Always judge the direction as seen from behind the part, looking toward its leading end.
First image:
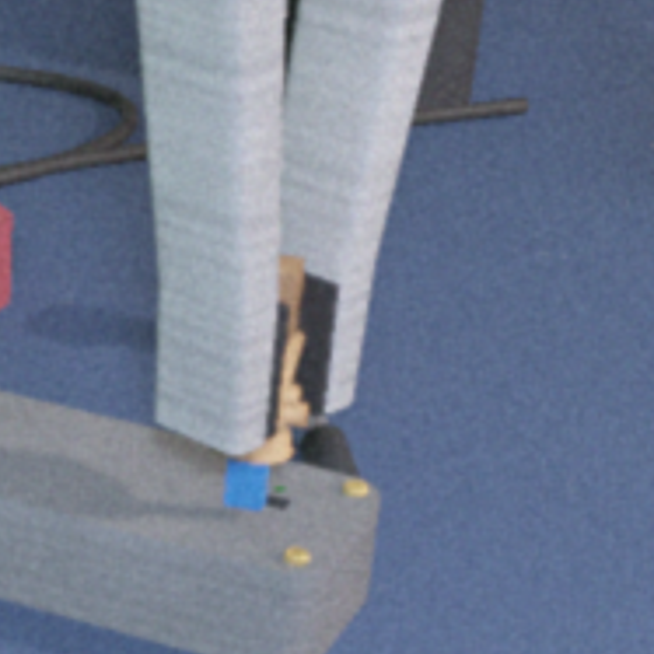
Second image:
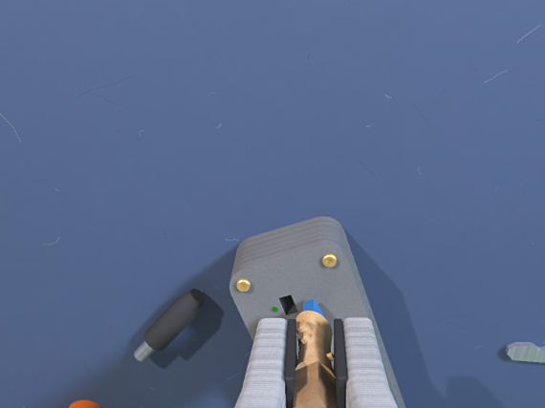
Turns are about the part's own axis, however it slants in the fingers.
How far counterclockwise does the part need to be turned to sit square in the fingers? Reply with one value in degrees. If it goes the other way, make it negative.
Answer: -28

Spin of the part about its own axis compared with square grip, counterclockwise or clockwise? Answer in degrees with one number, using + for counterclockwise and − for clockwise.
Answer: 28

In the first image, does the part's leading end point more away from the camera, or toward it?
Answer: Away

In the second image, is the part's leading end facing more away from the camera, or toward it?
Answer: Away
